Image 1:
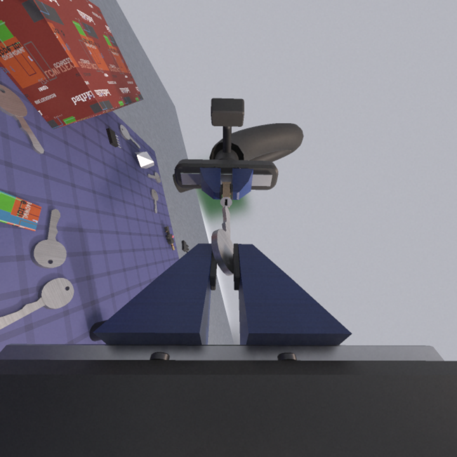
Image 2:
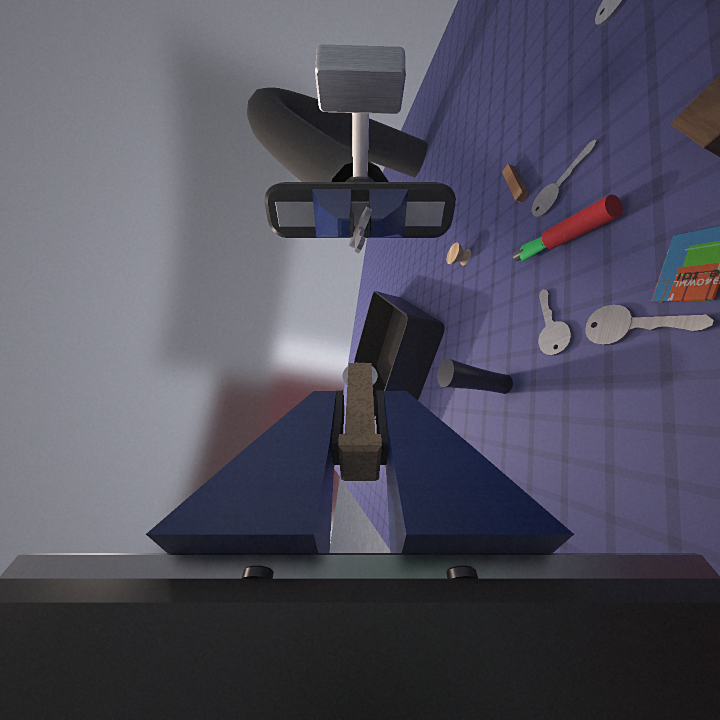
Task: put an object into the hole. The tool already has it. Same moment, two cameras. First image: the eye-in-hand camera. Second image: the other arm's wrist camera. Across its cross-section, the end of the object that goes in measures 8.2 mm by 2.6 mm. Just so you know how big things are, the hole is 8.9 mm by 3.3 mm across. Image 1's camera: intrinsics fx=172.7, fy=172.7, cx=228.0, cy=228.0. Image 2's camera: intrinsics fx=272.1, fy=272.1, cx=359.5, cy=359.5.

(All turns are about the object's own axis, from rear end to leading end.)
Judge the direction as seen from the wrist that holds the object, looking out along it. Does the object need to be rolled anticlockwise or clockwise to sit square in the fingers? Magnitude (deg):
Clockwise, 28 deg
